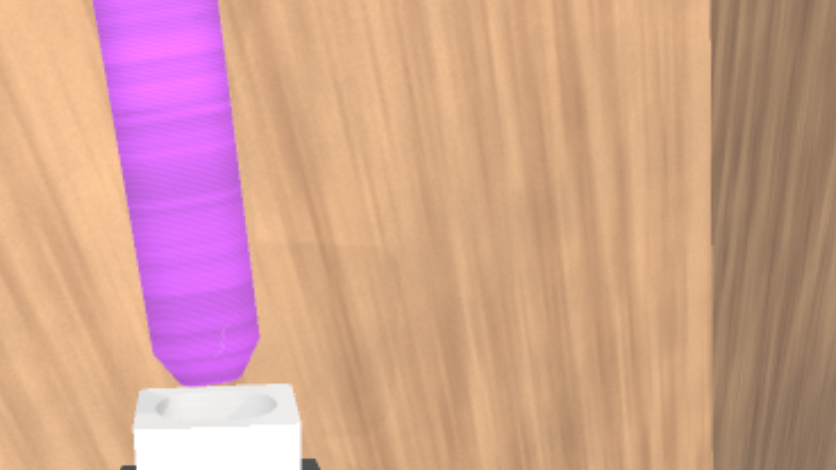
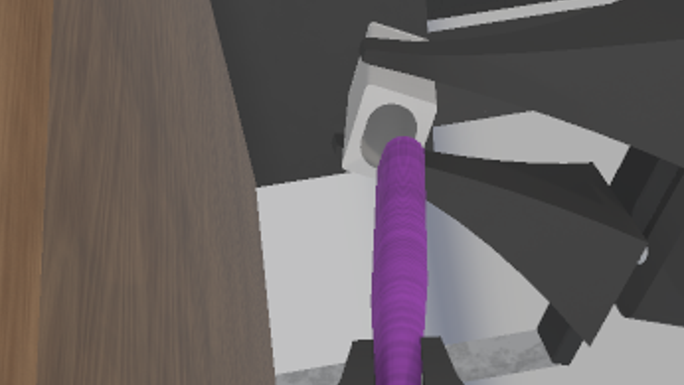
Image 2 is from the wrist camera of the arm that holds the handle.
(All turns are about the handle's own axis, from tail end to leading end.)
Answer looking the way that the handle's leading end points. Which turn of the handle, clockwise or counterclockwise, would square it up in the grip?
Counterclockwise
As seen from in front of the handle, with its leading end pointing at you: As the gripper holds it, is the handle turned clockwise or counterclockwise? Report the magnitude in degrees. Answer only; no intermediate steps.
20° counterclockwise
